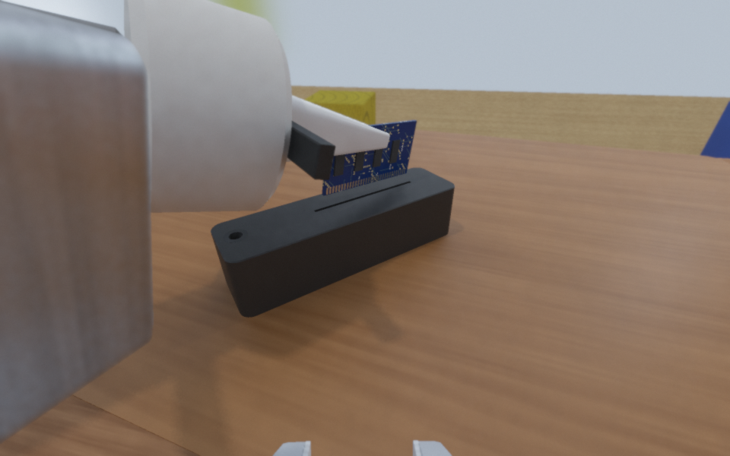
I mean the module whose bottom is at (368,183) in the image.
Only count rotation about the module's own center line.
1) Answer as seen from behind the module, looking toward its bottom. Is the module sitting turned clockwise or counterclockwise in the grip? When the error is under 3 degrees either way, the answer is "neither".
counterclockwise
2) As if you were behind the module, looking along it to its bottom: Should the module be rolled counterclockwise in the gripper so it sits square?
no
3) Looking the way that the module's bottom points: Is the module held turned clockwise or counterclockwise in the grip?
counterclockwise
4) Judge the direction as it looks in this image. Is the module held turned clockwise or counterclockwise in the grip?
counterclockwise
